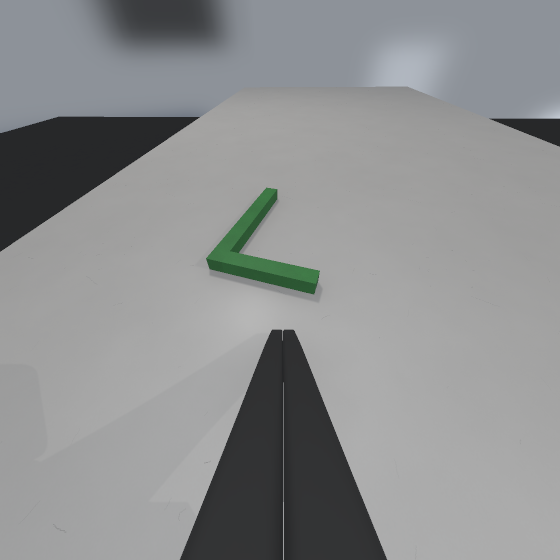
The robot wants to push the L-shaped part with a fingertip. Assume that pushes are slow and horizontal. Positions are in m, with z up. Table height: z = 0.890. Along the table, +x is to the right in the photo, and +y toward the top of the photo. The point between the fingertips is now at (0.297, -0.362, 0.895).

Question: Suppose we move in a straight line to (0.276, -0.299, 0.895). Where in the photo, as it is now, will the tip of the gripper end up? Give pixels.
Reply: (256, 267)

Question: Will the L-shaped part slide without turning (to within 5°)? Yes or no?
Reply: Yes

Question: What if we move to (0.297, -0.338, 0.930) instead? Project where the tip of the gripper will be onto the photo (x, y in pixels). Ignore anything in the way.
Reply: (282, 267)

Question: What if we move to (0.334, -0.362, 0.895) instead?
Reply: (342, 335)

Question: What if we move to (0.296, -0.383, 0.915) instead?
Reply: (280, 354)
